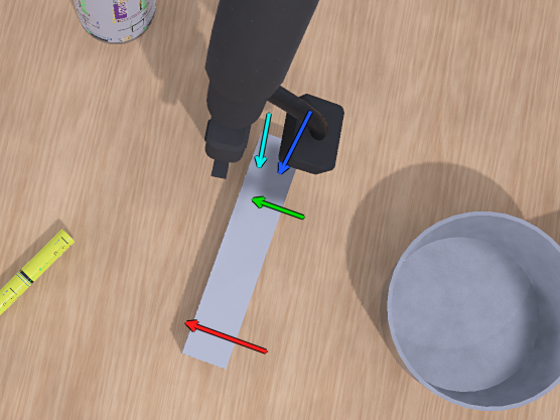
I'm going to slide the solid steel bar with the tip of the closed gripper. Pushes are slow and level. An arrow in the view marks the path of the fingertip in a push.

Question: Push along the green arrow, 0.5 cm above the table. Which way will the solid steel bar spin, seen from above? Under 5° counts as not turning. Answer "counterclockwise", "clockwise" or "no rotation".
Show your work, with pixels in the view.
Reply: The push goes from [302, 217] to [254, 199].
In the view, it goes mostly left.
The center of mass is at [242, 250].
The push's line passes above the center of mass.
Pushing left, above the center of mass, turns it counterclockwise.
Answer: counterclockwise
